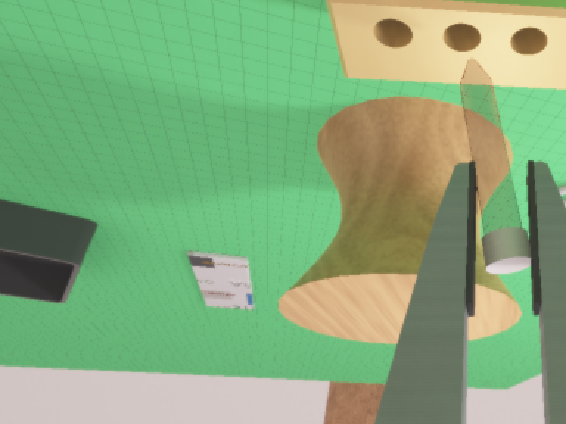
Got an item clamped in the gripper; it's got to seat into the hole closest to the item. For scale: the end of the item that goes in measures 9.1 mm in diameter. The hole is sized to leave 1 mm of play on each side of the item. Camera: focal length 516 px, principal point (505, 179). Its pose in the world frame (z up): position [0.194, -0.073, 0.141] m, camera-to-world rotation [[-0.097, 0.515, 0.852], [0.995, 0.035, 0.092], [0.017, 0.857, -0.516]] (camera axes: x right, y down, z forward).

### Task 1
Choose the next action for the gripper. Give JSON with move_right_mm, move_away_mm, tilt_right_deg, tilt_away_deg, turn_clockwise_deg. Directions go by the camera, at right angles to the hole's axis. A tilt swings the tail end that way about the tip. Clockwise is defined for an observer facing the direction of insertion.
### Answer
{"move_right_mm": -3.0, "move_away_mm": 0.0, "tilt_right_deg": -9, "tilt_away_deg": -2, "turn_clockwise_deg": 0}
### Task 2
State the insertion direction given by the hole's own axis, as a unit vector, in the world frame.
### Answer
[0.00, 0.00, -1.00]
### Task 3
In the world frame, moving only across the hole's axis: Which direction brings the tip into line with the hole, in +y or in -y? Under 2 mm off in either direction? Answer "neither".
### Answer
-y
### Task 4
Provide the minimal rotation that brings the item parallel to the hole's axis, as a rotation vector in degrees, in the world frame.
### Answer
[9, -2, 0]
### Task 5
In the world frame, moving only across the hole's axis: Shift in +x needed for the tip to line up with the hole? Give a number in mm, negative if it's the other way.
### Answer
0.1
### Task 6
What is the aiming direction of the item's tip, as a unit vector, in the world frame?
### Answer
[-0.04, -0.16, -0.99]
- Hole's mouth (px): (461, 37)
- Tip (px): (471, 61)
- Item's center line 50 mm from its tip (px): (501, 222)
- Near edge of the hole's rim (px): (462, 23)
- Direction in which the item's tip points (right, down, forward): [-0.17, -0.87, 0.46]
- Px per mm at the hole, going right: 3.5
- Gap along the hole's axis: 9.0 mm
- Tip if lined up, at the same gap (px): (461, 60)
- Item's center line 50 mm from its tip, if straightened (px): (468, 220)
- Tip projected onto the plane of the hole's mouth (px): (472, 38)
